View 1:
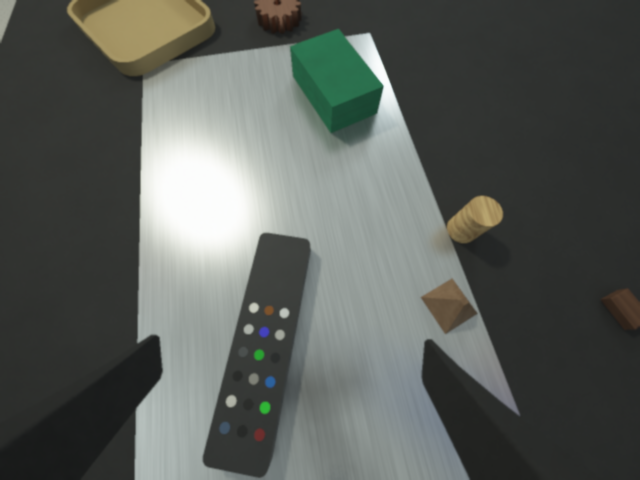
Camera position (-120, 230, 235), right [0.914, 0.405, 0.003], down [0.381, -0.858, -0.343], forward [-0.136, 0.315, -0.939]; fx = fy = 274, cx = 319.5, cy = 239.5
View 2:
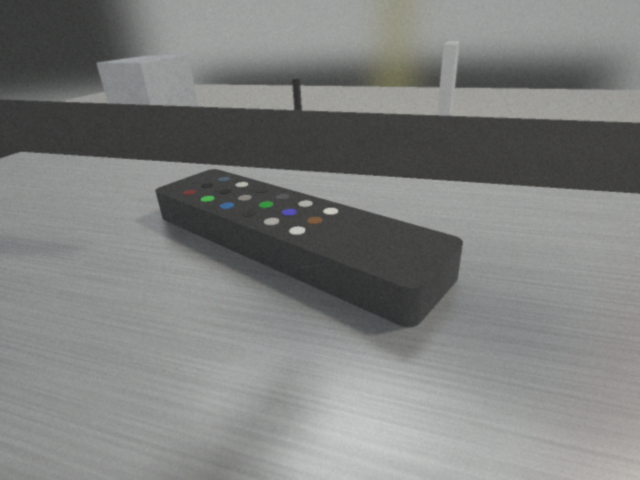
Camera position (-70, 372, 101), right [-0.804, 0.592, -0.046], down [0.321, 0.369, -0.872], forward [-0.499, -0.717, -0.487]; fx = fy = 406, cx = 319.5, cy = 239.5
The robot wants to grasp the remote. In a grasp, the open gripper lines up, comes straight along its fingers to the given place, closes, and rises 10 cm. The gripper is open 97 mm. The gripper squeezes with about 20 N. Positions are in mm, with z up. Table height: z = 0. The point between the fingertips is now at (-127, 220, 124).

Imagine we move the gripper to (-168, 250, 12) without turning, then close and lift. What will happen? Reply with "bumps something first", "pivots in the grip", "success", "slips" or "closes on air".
success

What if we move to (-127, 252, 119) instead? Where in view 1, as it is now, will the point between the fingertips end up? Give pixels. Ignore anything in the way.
(325, 283)

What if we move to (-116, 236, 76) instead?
(330, 333)

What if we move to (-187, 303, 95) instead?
(267, 172)

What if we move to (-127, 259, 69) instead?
(328, 287)

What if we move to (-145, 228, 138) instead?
(251, 313)

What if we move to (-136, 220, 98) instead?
(279, 346)

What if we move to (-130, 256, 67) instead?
(322, 291)

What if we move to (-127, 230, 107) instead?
(304, 333)
